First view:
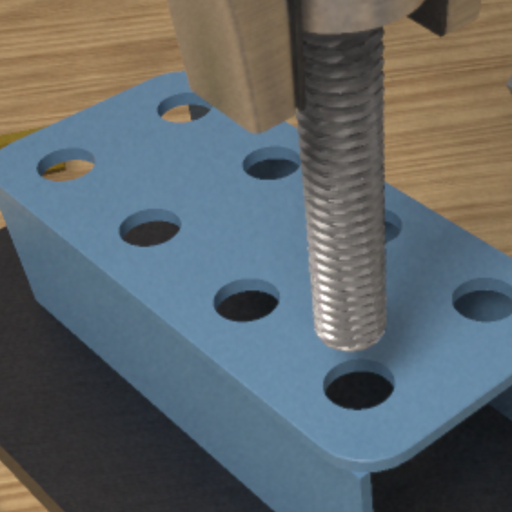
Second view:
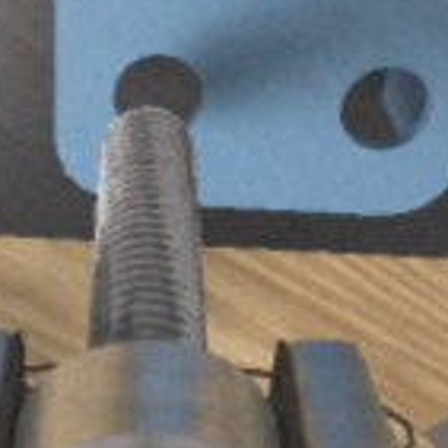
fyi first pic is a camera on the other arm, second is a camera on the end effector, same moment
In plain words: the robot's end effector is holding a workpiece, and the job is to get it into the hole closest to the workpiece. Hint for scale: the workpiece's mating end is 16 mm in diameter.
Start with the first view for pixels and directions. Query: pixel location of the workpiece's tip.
(350, 327)

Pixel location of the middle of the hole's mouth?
(358, 383)

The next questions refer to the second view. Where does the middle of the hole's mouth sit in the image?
(158, 97)

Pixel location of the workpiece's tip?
(148, 146)

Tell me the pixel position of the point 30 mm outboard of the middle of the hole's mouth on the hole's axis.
(159, 173)

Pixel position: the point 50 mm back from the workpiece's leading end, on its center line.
(147, 326)

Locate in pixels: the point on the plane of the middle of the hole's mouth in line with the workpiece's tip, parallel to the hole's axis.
(148, 101)

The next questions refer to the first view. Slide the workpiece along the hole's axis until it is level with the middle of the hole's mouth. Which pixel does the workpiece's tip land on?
(355, 389)

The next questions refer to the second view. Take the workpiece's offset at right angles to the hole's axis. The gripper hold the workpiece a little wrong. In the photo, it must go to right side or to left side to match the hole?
Right side

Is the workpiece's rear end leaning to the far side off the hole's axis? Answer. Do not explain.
yes

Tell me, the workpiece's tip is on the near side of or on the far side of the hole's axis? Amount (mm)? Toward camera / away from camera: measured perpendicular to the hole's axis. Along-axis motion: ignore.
far side, 0.8 mm

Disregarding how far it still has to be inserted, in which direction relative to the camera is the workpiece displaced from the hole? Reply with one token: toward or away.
away

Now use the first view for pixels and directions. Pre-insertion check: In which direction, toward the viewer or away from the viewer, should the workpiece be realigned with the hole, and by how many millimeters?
Away from the viewer, 1.9 mm

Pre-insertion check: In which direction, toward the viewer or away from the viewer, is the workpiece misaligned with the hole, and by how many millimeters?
Toward the viewer, 1.9 mm
